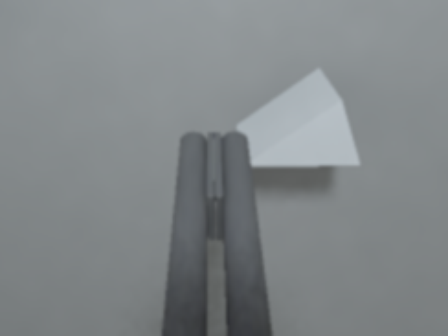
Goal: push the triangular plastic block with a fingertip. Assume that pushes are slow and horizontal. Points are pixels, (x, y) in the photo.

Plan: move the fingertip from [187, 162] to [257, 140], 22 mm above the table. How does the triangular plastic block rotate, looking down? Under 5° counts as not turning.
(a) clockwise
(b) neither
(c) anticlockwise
b
